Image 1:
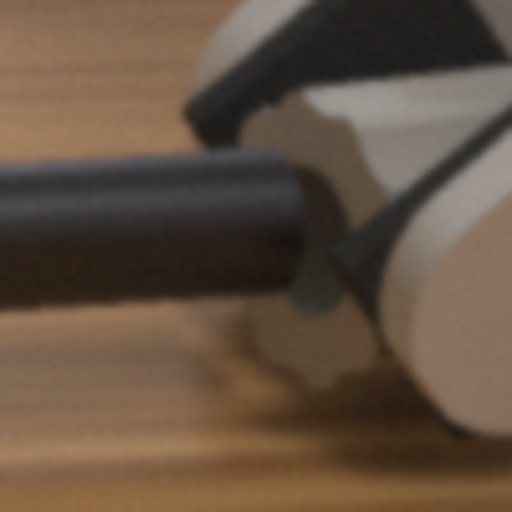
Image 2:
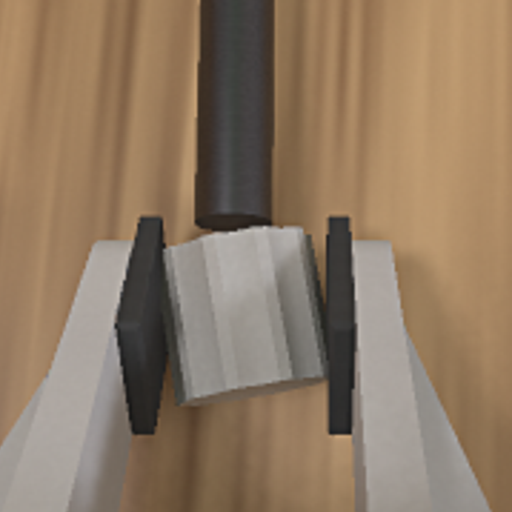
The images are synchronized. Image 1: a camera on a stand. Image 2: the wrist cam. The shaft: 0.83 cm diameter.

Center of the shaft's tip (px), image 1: (272, 221)
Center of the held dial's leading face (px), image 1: (307, 240)
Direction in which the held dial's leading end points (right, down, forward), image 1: [-0.84, 0.03, -0.54]
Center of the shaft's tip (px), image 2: (233, 223)
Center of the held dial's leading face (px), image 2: (233, 248)
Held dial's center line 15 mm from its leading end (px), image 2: (257, 389)
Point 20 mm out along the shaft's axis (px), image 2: (230, 416)
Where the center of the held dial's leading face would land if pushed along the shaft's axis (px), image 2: (233, 226)
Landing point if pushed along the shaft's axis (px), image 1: (269, 243)
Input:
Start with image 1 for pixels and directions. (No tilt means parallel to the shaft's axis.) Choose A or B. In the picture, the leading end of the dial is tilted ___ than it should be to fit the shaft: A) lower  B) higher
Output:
A
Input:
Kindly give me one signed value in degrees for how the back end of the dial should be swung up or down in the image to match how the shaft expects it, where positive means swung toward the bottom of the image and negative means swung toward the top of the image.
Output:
+3°
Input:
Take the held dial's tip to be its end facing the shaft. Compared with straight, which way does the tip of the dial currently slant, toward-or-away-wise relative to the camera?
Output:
Toward the camera
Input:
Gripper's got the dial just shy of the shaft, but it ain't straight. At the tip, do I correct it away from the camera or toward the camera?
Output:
Away
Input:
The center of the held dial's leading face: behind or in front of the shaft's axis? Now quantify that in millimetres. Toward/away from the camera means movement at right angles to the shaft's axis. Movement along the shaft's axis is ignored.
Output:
Behind, 0.5 mm
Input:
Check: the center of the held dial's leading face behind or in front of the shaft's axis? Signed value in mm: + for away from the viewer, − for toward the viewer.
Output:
+0.5
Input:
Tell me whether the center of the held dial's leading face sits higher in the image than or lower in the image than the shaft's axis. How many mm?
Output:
Lower, 1.2 mm
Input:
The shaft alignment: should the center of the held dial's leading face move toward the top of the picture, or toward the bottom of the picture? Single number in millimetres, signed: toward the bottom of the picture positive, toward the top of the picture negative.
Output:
-1.2
